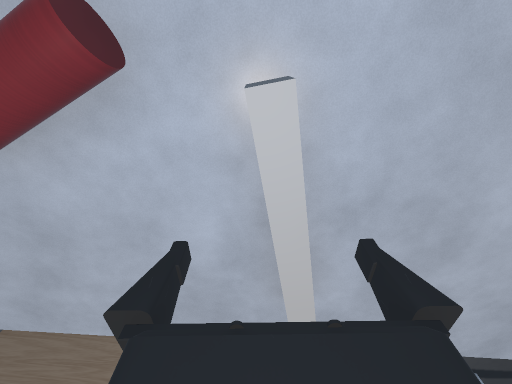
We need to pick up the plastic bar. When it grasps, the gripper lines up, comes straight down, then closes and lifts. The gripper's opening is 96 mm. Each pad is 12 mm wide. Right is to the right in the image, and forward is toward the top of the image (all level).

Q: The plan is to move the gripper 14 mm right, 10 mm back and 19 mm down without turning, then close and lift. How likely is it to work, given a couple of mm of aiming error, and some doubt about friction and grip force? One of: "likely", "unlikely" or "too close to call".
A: too close to call
